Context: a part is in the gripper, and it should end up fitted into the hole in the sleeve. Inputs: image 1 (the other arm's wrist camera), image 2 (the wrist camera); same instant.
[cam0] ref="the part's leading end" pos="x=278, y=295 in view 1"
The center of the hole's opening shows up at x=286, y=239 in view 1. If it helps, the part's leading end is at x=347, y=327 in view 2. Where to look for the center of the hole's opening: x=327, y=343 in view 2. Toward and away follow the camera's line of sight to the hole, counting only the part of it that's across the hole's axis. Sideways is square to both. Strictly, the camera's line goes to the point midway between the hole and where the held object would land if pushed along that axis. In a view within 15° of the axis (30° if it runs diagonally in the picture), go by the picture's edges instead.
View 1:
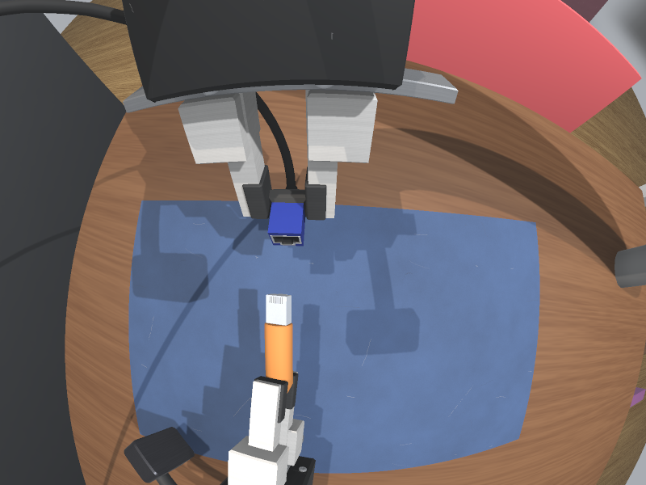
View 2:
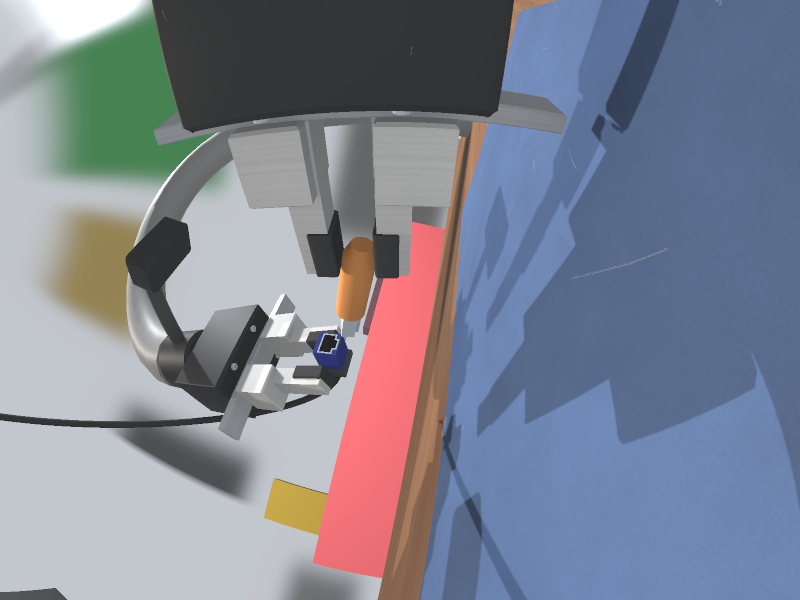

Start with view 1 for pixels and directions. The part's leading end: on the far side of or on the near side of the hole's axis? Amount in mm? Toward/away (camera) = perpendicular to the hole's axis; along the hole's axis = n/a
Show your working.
View 1: tip at x=278, y=295, hole at x=286, y=239
View 2: tip at x=347, y=327, hole at x=327, y=343
Let g be the gap along the axis, d the offset away from view 1's camera, and s the offset to the right in view 1
s ≈ -1.4 mm
In view 1 it looks 28.8 mm out along the axis: 0.92 g + 0.39 d = 28.8
In view 2 it looks 3.1 mm out along the axis: 0.65 g - 0.55 d + 0.53 s = 3.1
Solving: g = 22.8 mm, d = 20.0 mm
Answer: 20.0 mm to the far side
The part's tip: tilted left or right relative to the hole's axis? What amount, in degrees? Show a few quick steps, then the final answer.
Tip at x=278, y=295
30 mm back along its center line: x=278, y=349
If it were straight, that would be at x=275, y=353
The difference has a component of 3.2 px right
At about 1.94 px/mm, that's 3.2 / 1.94 = 1.6 mm
Its back end leans asin(1.6 / 30) = 3° that way, so its tip points left
Answer: 3° left
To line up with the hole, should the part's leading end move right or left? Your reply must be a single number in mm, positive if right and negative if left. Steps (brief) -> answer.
Tip at x=278, y=295, hole at x=286, y=239
Gap along the axis ≈ 22.9 mm
Pushed straight in, it lands at x=282, y=253
Its miss has a component of 2.7 px left
Scale that way ≈ 1.96 px/mm
Offset = 2.7 / 1.96 = 1.4 mm
Answer: 1.4
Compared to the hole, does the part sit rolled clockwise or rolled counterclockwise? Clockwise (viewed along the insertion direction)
Counterclockwise
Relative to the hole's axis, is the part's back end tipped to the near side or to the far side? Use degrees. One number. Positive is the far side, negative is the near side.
18
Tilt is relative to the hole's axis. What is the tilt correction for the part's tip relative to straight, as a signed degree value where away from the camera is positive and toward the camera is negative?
+18°
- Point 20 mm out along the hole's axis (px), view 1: x=282, y=280
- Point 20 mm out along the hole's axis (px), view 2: x=317, y=321
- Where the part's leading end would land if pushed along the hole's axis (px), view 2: x=356, y=353
